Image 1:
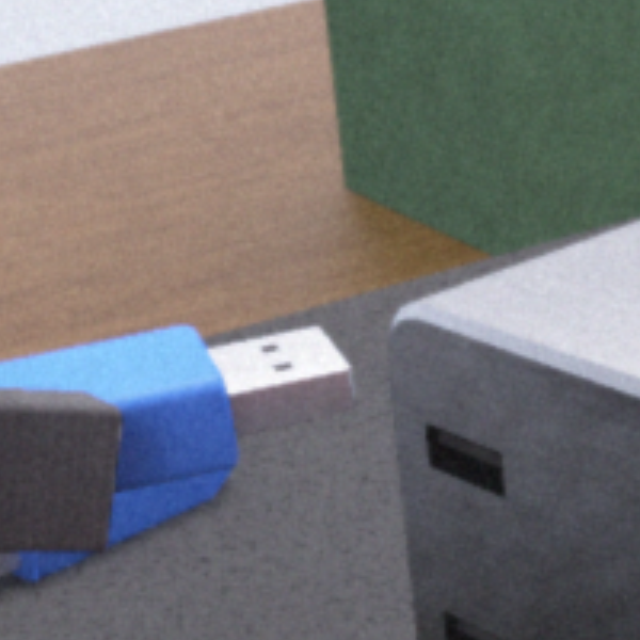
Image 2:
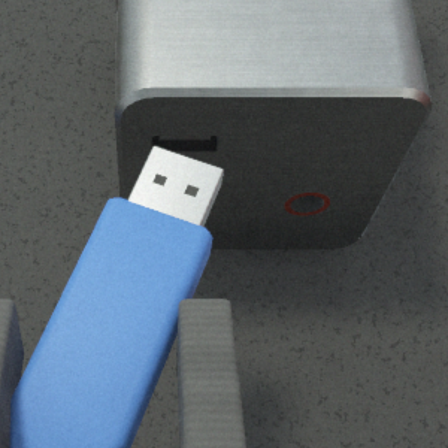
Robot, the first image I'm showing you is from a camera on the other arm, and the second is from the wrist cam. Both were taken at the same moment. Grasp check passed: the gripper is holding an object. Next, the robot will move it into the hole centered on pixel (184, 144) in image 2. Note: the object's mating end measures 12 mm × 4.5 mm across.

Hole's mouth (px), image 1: (464, 460)
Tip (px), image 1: (337, 368)
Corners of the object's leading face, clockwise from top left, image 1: (318, 325), (351, 366), (357, 412), (325, 369)
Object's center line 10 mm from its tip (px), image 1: (236, 389)
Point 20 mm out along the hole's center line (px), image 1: (306, 525)
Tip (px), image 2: (188, 164)
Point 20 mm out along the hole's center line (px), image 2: (187, 238)
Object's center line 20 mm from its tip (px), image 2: (141, 268)
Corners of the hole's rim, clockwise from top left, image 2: (151, 136), (219, 136), (217, 151), (151, 151)
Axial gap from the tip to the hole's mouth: 13.9 mm
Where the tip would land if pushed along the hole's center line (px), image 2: (186, 95)
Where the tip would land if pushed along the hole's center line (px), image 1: (450, 326)

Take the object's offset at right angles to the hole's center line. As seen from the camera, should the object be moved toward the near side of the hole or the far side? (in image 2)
far

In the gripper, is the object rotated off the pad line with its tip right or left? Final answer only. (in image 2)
Right

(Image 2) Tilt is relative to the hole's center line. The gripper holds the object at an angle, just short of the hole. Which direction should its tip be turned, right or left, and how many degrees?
Left, 22 degrees

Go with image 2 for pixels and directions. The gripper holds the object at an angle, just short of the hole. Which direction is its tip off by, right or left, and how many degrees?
Right, 22 degrees
